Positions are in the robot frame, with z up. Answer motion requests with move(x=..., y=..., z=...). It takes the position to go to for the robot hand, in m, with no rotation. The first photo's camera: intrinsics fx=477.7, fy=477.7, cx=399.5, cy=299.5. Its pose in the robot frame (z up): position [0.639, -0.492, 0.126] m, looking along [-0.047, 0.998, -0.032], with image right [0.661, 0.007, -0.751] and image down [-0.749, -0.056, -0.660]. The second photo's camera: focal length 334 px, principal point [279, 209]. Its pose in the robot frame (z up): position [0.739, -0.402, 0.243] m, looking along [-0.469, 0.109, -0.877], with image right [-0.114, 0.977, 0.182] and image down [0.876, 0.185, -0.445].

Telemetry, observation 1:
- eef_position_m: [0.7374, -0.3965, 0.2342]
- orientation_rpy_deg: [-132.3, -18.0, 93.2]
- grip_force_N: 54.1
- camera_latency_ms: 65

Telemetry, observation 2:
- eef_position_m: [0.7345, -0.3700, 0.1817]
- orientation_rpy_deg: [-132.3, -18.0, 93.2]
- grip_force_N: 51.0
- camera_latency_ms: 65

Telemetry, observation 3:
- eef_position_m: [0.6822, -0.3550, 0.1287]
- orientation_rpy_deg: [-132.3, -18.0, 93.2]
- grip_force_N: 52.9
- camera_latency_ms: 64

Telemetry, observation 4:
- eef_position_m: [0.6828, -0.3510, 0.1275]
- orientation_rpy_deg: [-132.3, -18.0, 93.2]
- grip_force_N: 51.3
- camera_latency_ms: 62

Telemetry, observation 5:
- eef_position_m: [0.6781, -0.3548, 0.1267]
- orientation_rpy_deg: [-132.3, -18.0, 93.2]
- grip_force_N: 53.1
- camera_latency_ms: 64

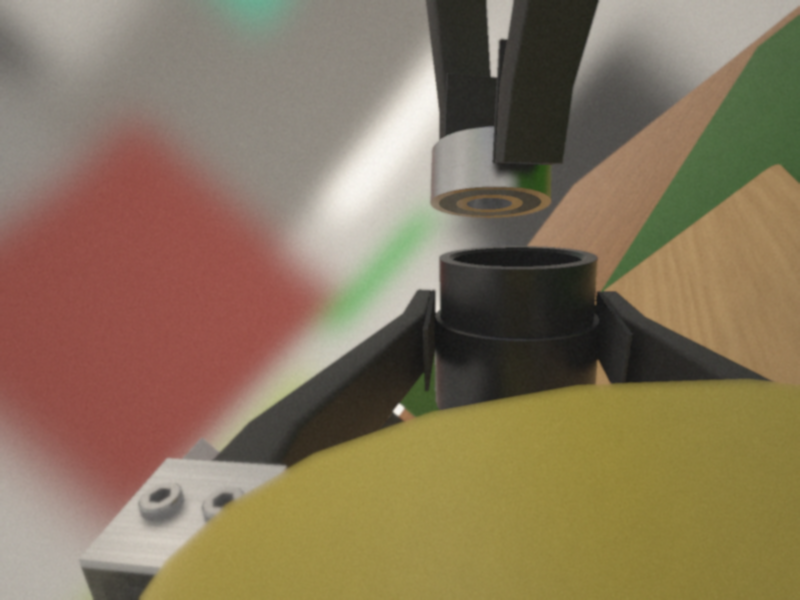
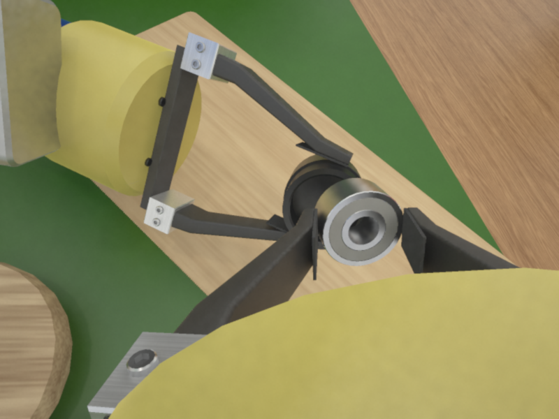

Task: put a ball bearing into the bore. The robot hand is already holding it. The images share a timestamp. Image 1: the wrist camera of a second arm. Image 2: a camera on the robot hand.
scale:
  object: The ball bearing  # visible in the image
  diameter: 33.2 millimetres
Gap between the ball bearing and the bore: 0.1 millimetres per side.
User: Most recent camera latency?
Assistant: 64 ms

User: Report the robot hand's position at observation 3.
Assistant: [0.6822, -0.3550, 0.1287]
